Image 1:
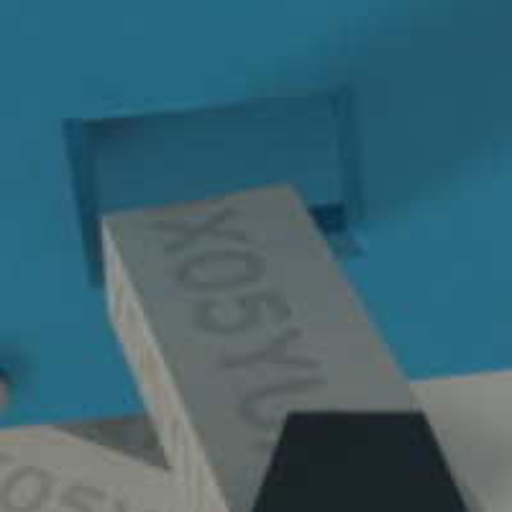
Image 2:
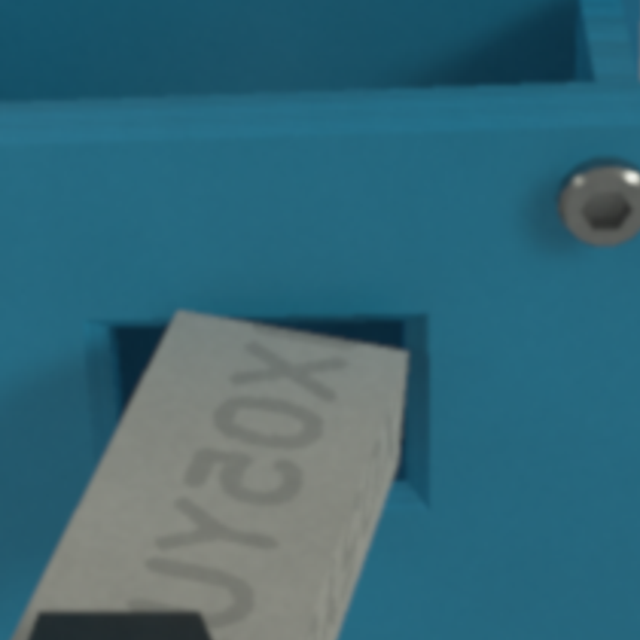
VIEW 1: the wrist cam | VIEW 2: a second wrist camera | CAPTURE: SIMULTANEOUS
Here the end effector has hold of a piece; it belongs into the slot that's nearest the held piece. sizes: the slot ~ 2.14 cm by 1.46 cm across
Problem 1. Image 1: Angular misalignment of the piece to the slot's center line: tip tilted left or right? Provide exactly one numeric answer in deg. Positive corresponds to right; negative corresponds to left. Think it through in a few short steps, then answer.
Tip at [198, 246]
20 mm back along its center line: [265, 382]
If it were straight, that would be at [208, 394]
The difference has a component of 58.4 px right
At about 12.78 px/mm, that's 58.4 / 12.78 = 4.6 mm
Its rear end leans asin(4.6 / 20) = 13° that way, so its tip points left
So: -13
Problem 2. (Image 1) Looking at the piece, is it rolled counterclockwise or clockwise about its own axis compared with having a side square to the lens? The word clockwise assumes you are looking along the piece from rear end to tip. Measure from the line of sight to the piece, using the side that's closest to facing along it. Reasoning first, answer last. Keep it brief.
Across its tip, its midline runs from [104, 263] to [291, 230]
Square to the camera, that would run from [111, 289] to [285, 203]
So it's rolled about 20° clockwise
So: clockwise
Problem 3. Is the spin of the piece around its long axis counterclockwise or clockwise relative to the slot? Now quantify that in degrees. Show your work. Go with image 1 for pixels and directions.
Across its tip, its midline runs from [104, 263] to [291, 230]
Matched to the slot, that would run from [105, 270] to [290, 223]
So it's rolled about 5° clockwise
So: 5° clockwise
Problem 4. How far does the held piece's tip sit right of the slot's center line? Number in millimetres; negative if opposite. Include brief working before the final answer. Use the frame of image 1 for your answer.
Tip at [198, 246], slot at [219, 188]
Gap along the axis ≈ 2.1 mm
Pushed straight in, it lands at [197, 232]
Its miss has a component of 24.4 px left
Scale that way ≈ 11.57 px/mm
Offset = 24.4 / 11.57 = 2.1 mm
So: -2.1
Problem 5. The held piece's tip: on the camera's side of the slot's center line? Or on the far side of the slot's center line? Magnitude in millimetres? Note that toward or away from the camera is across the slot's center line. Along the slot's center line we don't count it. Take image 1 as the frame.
4.5 mm to the far side
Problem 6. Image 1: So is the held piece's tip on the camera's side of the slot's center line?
no
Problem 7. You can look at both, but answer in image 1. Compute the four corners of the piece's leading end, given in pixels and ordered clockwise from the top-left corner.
[101, 215], [290, 182], [291, 276], [107, 310]
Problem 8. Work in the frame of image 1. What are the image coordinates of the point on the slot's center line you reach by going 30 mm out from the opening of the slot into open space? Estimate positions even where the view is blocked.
[237, 412]
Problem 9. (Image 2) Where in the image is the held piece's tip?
[288, 385]
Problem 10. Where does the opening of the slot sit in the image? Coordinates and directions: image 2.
[259, 418]
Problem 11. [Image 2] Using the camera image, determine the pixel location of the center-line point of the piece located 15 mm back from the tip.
[234, 513]
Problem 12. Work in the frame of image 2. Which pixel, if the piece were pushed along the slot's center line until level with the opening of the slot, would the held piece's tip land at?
[288, 368]
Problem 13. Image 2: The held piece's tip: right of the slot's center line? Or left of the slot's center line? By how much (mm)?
2.1 mm right
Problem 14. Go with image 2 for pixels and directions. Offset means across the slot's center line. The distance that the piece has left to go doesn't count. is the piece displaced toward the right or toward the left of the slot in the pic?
toward the right
